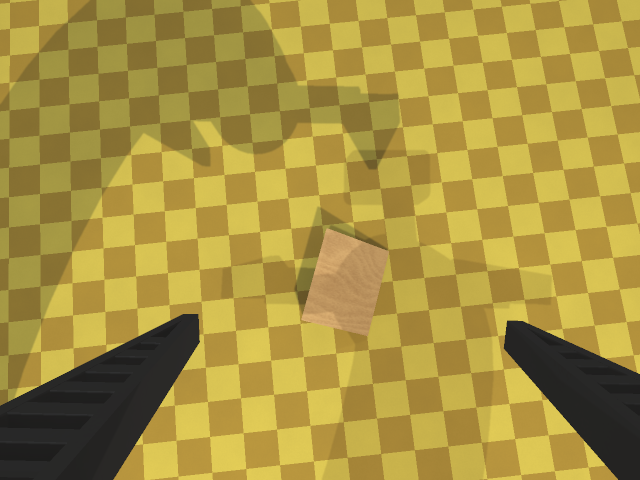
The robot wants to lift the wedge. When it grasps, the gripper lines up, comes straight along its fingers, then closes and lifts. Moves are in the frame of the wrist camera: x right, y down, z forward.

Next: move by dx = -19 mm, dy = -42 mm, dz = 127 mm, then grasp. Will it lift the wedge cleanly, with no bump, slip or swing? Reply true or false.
false

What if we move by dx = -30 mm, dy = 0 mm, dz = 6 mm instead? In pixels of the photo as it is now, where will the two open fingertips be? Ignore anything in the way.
[115, 324] and [408, 330]

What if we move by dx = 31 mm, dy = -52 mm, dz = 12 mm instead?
[295, 173] and [577, 178]

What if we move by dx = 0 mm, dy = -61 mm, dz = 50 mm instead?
[232, 166] and [454, 170]

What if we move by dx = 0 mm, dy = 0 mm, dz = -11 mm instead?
[188, 335] and [522, 342]

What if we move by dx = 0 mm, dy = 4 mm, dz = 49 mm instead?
[232, 313] and [454, 317]

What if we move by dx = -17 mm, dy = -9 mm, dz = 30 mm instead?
[179, 289] and [428, 294]

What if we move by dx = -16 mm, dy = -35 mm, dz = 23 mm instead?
[176, 222] and [435, 227]
